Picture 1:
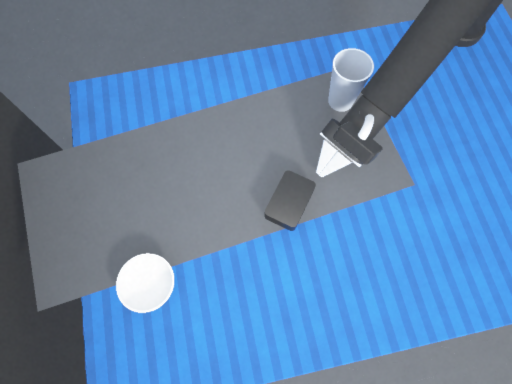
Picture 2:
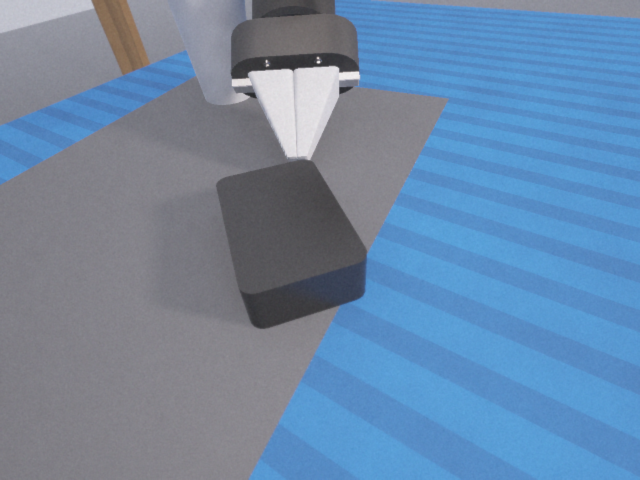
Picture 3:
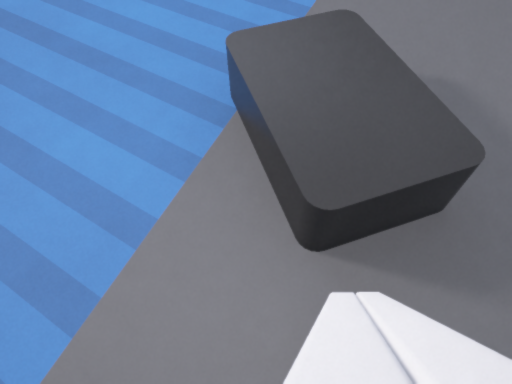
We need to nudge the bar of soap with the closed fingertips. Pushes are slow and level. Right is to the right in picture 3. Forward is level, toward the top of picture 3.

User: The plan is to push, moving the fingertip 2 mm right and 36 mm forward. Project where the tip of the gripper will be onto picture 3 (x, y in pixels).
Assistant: [341, 201]

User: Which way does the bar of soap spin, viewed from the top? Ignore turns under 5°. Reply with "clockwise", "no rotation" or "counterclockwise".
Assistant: no rotation
